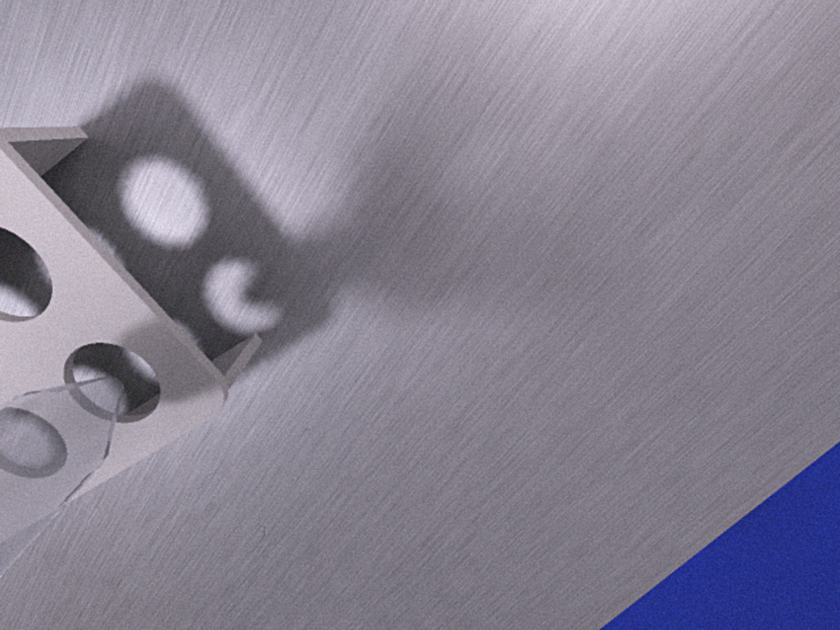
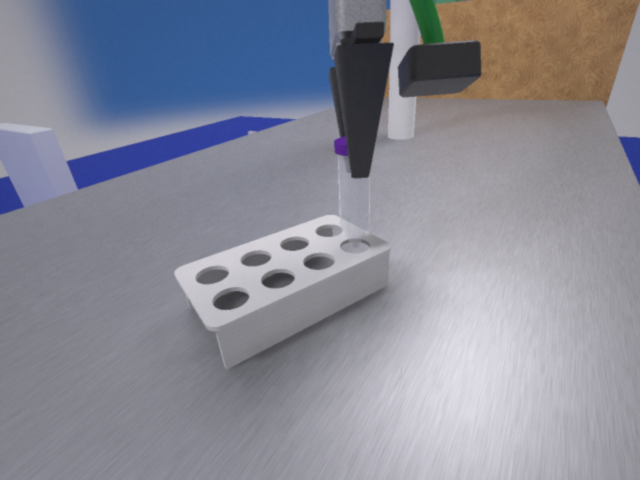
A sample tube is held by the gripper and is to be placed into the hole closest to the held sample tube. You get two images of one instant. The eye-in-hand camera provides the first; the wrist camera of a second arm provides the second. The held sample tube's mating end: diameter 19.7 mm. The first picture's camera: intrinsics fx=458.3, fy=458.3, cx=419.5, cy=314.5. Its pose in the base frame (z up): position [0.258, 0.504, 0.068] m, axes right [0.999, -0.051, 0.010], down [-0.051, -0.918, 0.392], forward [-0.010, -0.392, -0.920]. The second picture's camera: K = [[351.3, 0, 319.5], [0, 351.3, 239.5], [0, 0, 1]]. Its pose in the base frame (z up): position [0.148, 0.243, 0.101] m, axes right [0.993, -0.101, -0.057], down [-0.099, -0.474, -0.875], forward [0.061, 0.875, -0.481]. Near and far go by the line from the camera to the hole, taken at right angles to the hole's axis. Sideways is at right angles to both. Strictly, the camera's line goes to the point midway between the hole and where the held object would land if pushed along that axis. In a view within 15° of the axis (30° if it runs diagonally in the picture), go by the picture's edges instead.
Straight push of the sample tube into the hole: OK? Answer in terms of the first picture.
Yes. It's lined up and straight, so push it straight in.
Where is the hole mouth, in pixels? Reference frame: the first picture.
[112, 384]
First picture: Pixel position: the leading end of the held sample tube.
[112, 385]
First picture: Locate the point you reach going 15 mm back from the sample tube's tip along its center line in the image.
[65, 426]
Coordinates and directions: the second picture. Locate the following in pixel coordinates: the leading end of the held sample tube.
[355, 245]
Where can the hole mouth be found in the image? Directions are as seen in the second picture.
[354, 245]
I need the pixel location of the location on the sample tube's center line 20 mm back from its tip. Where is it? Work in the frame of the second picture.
[354, 219]
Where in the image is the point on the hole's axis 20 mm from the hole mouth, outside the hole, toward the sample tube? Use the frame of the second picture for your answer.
[354, 219]
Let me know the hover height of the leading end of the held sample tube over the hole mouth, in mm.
0.2
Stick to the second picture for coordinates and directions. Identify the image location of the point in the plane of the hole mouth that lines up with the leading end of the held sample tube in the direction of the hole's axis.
[355, 245]
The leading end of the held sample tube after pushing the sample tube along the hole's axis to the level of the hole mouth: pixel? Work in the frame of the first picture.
[112, 385]
